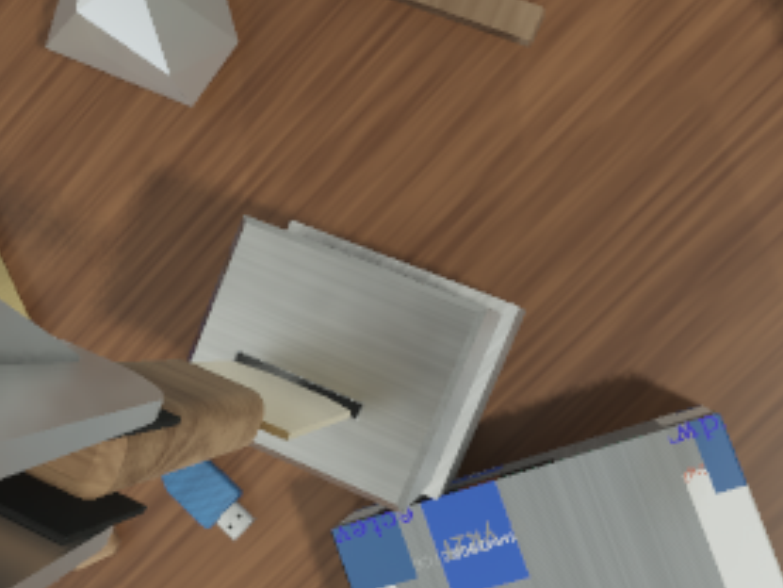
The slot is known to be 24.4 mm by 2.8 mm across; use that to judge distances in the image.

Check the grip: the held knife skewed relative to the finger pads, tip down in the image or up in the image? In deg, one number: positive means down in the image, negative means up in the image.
0.2
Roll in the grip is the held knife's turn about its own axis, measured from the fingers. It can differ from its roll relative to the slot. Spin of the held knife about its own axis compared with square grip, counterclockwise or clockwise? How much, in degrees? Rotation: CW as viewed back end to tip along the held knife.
0.0°
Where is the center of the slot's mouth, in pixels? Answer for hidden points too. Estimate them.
(296, 385)
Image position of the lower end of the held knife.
(297, 386)
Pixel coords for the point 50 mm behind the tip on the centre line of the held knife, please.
(227, 399)
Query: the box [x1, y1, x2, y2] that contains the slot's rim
[232, 352, 361, 419]
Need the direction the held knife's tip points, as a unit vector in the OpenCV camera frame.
[0.33, 0.00, 0.94]
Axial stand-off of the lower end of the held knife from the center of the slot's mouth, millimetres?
Unclear from nearly end-on: probably 0 to 19 mm. A side view would help.
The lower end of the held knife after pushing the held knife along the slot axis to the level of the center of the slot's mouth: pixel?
(300, 386)
